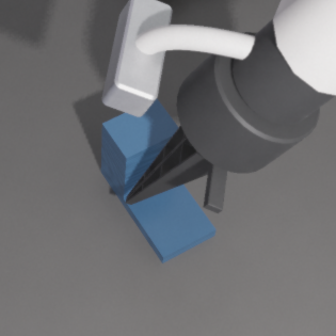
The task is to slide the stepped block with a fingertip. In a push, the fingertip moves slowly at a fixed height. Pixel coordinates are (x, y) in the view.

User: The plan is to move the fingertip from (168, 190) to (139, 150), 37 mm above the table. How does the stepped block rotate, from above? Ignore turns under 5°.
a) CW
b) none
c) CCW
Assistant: b
